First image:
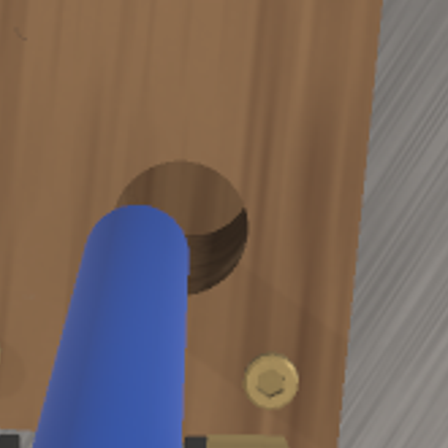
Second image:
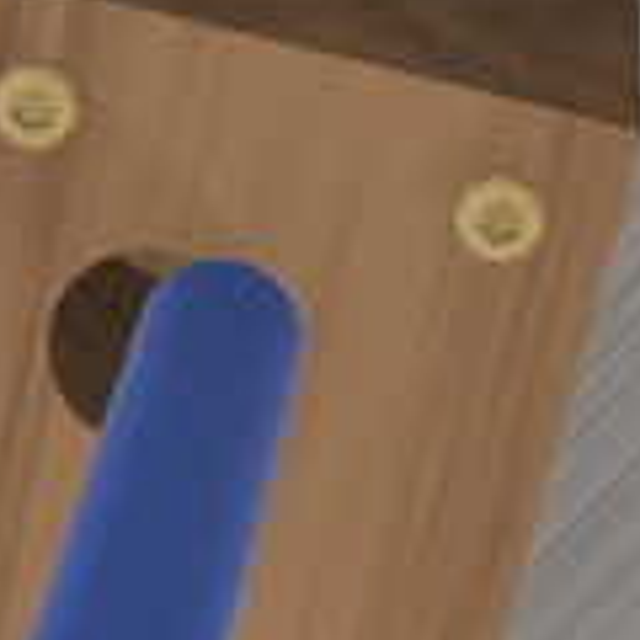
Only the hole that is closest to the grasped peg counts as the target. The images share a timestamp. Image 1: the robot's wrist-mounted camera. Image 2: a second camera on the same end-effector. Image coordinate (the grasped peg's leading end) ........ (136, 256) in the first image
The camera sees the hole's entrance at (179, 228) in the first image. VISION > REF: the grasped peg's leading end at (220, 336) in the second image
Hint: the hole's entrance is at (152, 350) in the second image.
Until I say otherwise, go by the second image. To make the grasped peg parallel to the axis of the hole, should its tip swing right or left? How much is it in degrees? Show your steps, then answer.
Tip at (220, 336)
30 mm back along its center line: (143, 591)
If it were straight, that would be at (169, 596)
The difference has a component of 26.5 px left
At about 24.26 px/mm, that's 26.5 / 24.26 = 1.1 mm
Its tail end leans asin(1.1 / 30) = 2° that way, so its tip points right
=> Left, 2°
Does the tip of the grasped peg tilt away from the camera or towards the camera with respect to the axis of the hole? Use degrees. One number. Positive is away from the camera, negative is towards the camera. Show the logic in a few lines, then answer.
If it were straight, the grasped peg would be seen about 21° from end-on
It's seen about 21° from end-on
Its tail end leans 21 - 21 = 0°
=> 0
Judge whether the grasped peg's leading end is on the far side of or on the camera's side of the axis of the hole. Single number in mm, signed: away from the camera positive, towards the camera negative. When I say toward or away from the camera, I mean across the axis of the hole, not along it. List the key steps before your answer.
Tip at (220, 336), hole at (152, 350)
Gap along the axis ≈ 1.5 mm
Pushed straight in, it lands at (222, 325)
Its miss has a component of 39.1 px towards the camera
Scale that way ≈ 19.64 px/mm
Offset = 39.1 / 19.64 = 2.0 mm
=> -2.0
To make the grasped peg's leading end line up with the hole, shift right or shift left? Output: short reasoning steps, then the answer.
Tip at (220, 336), hole at (152, 350)
Gap along the axis ≈ 1.5 mm
Pushed straight in, it lands at (222, 325)
Its miss has a component of 62.9 px right
Scale that way ≈ 21.0 px/mm
Offset = 62.9 / 21.0 = 3.0 mm
=> Left
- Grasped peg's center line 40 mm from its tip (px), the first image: (114, 404)
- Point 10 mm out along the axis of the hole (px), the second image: (134, 428)
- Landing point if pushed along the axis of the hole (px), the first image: (137, 252)
